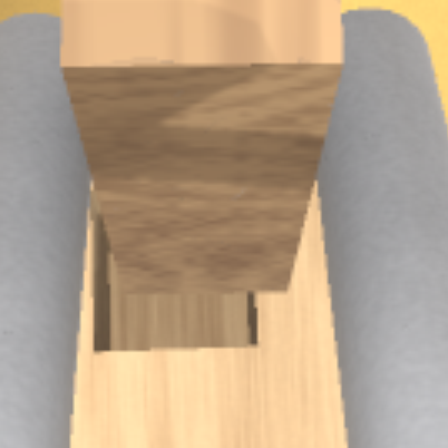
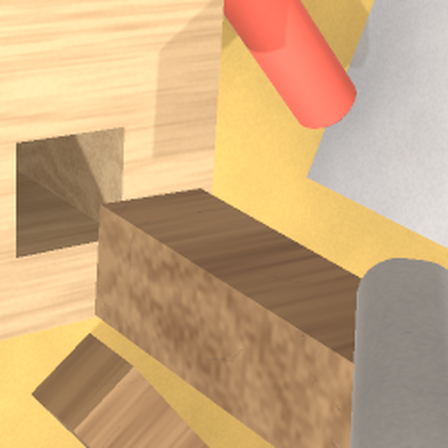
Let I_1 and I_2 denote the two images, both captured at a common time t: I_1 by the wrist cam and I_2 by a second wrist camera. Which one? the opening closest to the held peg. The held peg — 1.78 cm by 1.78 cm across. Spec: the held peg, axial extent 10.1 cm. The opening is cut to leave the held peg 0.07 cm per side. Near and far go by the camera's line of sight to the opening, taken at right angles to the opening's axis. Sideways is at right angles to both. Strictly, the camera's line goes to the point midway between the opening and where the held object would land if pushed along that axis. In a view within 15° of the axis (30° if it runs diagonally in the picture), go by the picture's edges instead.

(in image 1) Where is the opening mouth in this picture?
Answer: [173, 266]
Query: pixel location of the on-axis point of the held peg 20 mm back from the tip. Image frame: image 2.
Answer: [224, 299]
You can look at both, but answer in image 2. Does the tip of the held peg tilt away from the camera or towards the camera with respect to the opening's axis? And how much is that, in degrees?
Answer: 0°
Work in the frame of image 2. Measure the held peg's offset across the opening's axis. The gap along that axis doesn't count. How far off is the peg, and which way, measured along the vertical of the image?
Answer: 1 mm toward the bottom
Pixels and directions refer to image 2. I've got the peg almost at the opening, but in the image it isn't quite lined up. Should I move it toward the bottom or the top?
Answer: top
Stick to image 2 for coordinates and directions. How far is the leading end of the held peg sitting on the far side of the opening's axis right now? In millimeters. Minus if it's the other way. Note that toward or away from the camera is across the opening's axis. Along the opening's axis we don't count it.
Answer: 5
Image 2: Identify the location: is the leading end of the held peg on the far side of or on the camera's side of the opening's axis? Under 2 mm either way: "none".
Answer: far side
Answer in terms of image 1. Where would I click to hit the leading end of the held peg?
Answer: [204, 211]
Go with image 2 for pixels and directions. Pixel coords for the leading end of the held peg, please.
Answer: [148, 250]
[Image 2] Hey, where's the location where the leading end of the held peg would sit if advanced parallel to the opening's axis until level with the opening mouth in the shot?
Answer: [86, 211]
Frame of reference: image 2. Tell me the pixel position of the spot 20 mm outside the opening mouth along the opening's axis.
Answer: [138, 234]
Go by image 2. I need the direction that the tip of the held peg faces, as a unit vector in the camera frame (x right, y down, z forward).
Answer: [-0.64, -0.35, 0.68]
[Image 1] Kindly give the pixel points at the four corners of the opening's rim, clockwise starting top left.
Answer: [90, 188], [250, 182], [258, 346], [93, 352]
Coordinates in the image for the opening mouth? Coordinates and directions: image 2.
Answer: [70, 191]
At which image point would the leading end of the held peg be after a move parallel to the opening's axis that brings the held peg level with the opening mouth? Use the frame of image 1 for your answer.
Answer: [204, 239]
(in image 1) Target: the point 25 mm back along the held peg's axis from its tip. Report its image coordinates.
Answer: [203, 166]
